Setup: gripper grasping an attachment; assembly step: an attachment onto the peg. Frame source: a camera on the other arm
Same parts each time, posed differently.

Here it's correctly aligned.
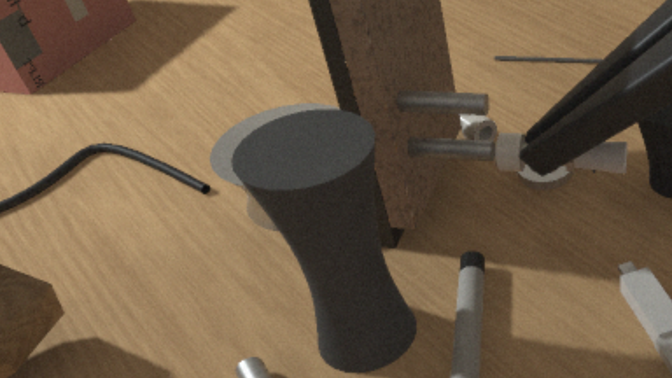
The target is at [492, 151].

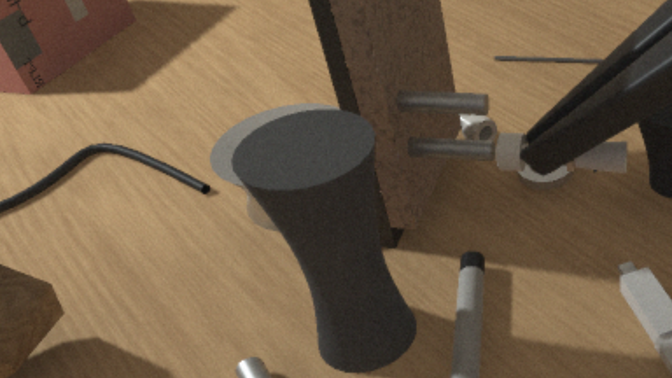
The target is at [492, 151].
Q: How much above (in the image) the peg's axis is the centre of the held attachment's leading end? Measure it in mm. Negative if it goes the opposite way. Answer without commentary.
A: 0.0

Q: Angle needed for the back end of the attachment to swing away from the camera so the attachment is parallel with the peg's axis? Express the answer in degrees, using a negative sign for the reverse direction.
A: -0.1

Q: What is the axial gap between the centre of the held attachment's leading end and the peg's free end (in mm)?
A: 2.9 mm

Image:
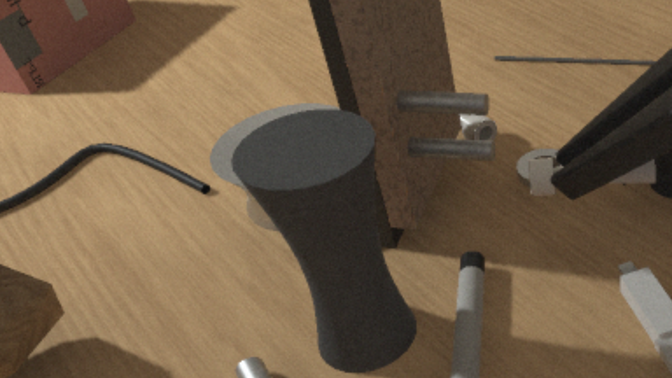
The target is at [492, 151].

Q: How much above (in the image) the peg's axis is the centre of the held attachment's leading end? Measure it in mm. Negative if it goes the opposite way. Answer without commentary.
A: -9.5

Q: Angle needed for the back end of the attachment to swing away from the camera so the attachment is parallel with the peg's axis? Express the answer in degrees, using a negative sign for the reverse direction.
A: -7.0

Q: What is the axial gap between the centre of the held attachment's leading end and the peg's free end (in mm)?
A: 13.6 mm

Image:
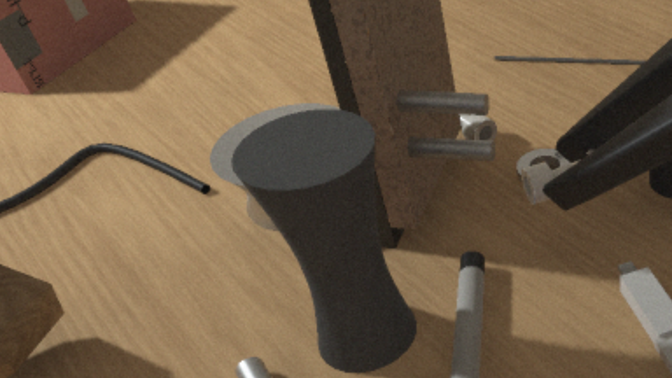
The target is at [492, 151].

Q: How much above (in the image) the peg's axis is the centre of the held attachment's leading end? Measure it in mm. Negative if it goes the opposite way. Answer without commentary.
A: -12.7

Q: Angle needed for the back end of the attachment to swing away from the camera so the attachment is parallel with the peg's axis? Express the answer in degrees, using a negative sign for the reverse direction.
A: -25.9

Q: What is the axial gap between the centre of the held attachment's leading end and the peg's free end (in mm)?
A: 13.9 mm

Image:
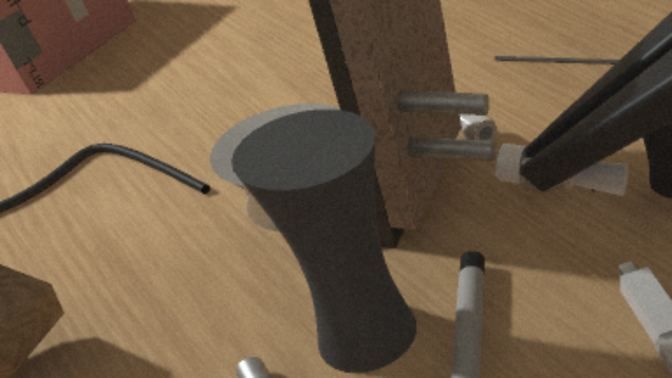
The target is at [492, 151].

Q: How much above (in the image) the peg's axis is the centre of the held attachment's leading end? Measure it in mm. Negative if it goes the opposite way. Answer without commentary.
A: -3.9

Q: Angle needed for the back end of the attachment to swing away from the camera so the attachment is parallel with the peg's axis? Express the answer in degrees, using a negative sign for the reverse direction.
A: 4.2

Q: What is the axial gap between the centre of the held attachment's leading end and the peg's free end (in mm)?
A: 3.5 mm
